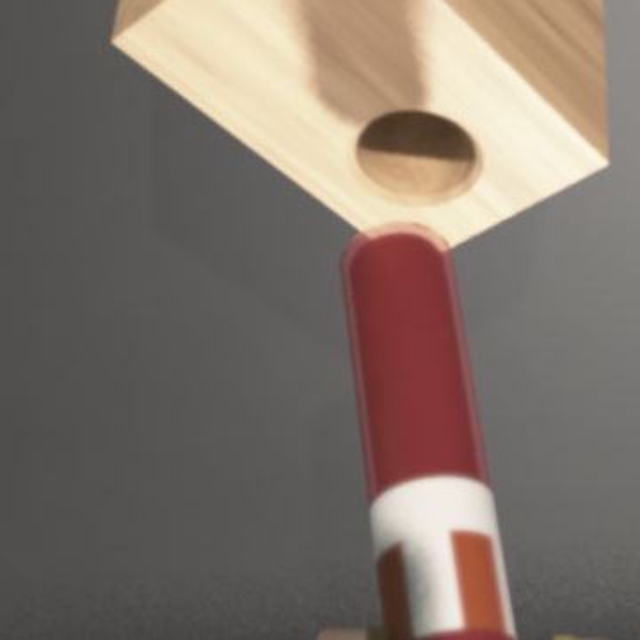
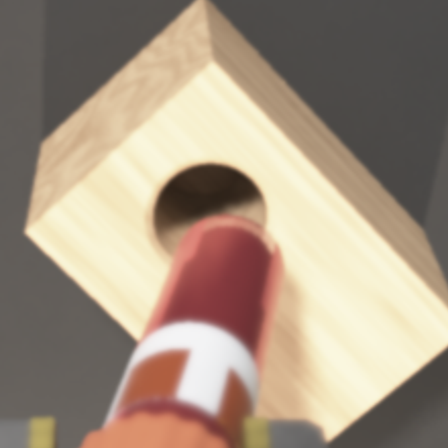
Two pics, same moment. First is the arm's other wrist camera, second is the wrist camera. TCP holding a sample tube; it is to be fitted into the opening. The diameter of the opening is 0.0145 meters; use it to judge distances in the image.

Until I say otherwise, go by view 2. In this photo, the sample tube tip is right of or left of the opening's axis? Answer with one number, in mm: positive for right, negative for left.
2
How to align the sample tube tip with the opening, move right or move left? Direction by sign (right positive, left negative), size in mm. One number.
-2
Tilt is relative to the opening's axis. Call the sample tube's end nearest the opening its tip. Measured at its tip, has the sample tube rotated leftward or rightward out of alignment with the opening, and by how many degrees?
Rightward, 9°
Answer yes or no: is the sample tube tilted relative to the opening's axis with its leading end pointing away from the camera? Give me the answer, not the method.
yes
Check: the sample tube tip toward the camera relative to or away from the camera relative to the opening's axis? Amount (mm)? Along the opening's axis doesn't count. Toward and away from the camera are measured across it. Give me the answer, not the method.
0 mm
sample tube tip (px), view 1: (395, 254)
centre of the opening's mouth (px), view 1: (415, 160)
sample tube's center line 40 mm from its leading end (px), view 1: (440, 568)
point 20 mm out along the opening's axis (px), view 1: (408, 295)
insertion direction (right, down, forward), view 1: [0.01, -0.89, 0.46]
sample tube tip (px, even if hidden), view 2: (230, 264)
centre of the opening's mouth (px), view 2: (210, 220)
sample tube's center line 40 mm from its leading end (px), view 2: (183, 416)
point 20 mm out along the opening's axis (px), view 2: (217, 282)
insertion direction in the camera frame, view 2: [-0.02, -0.41, 0.91]
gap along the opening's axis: 14 mm
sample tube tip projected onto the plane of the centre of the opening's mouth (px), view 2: (224, 220)
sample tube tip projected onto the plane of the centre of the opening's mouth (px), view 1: (400, 159)
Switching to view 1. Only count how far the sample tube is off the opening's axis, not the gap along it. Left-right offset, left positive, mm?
2 mm
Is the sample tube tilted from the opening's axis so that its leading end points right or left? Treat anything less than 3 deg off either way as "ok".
left
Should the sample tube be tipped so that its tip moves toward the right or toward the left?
Its tip should move toward the right.
